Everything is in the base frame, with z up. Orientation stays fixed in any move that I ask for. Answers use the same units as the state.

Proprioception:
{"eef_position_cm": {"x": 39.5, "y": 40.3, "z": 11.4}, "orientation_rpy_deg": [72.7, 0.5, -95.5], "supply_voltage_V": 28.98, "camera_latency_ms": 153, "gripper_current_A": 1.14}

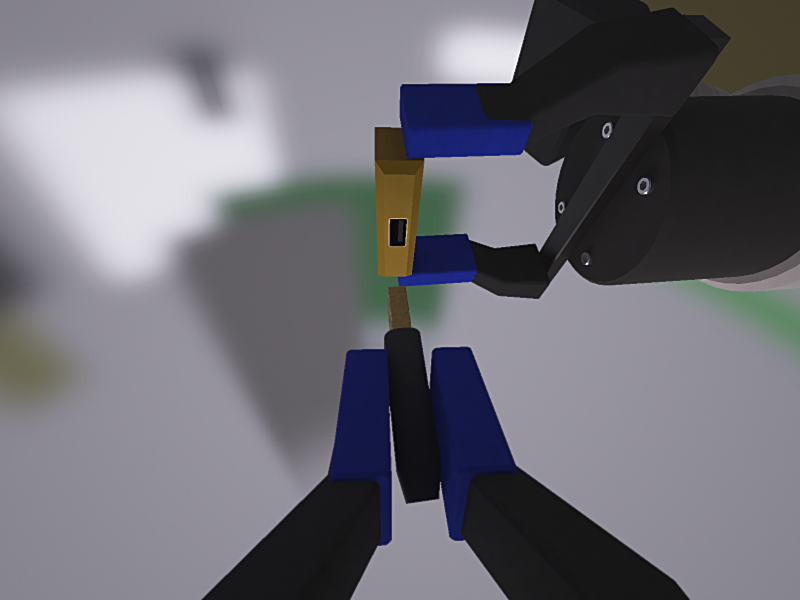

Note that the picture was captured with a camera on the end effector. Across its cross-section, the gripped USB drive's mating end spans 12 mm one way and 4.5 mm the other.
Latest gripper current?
1.14 A
